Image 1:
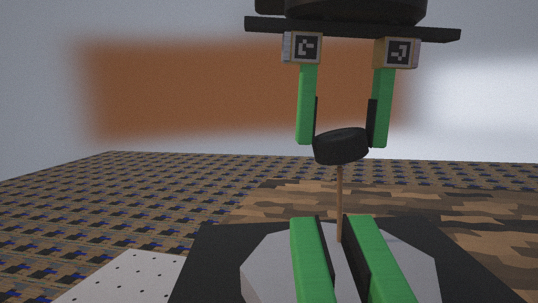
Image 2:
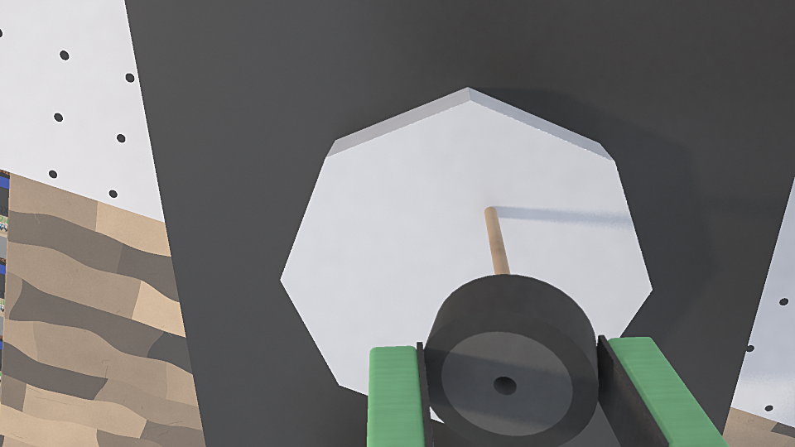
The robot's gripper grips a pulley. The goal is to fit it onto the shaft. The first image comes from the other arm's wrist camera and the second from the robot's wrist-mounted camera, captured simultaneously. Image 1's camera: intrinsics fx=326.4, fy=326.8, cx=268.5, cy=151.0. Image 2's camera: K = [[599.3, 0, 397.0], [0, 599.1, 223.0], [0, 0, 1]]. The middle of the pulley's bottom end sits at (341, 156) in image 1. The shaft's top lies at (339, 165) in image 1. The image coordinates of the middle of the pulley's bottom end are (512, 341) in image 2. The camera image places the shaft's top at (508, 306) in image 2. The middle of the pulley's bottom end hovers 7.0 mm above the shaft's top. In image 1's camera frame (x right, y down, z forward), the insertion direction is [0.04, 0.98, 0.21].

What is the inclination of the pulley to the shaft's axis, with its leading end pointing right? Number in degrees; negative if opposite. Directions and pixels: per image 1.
11
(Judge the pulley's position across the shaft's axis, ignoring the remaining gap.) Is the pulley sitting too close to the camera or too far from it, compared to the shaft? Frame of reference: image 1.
Too close
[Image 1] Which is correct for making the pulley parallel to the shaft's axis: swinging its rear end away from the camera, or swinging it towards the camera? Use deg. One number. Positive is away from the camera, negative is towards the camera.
4
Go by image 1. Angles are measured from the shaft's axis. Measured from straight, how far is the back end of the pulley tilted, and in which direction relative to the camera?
4°, toward the camera
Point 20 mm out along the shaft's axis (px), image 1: (340, 134)
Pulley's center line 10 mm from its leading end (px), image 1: (338, 140)
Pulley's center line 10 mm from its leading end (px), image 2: (507, 373)
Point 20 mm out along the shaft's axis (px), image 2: (520, 366)
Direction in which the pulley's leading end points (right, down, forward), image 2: [0.27, -0.42, 0.87]
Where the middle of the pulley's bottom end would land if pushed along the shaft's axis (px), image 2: (508, 322)
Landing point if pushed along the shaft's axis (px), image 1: (341, 167)
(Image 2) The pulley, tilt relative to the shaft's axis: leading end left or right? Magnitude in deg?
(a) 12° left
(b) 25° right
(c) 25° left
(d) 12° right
d
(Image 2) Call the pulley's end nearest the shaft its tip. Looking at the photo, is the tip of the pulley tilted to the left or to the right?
To the right.
